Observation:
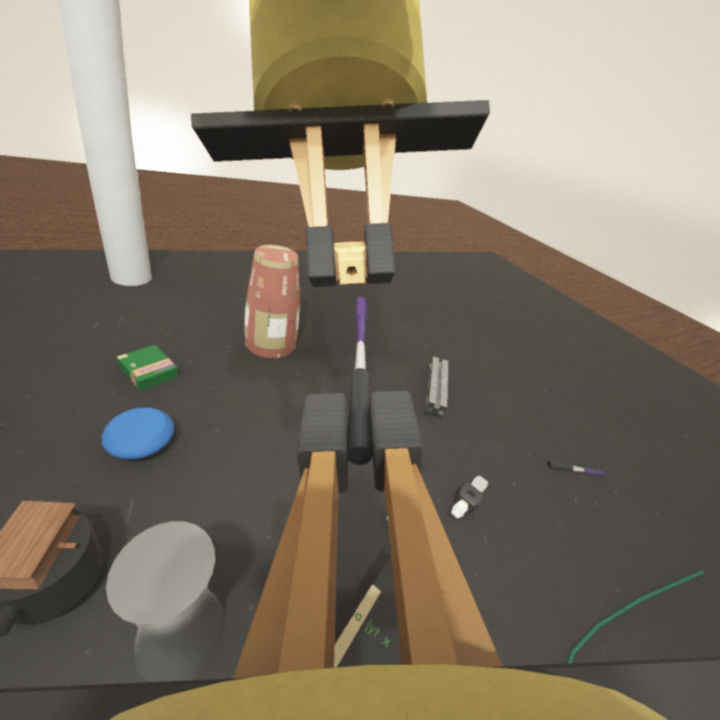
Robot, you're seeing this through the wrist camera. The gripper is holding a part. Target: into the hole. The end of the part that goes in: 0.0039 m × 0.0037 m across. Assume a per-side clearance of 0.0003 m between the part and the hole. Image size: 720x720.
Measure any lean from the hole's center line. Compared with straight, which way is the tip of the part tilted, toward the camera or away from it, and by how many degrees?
Toward the camera, 14°

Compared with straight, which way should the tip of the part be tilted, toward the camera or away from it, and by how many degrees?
Away from the camera, 14°

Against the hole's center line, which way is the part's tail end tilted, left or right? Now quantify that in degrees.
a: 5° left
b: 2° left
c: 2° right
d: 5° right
a

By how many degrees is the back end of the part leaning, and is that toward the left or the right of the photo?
5°, toward the left.

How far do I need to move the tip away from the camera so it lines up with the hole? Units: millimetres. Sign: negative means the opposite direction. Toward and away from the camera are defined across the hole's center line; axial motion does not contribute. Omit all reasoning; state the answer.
-10

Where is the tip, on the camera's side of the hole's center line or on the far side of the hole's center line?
far side

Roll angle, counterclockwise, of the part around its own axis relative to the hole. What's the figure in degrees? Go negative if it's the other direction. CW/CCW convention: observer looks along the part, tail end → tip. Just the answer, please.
-1
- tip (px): (361, 299)
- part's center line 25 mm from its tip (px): (360, 344)
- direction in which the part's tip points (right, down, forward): [0.01, -0.68, 0.73]

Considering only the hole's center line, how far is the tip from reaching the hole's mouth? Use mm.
Unclear when looking along the axis: about 0 to 6 mm. A side view would settle it.
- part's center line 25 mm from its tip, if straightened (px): (365, 326)
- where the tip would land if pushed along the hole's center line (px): (360, 297)
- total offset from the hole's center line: 10 mm
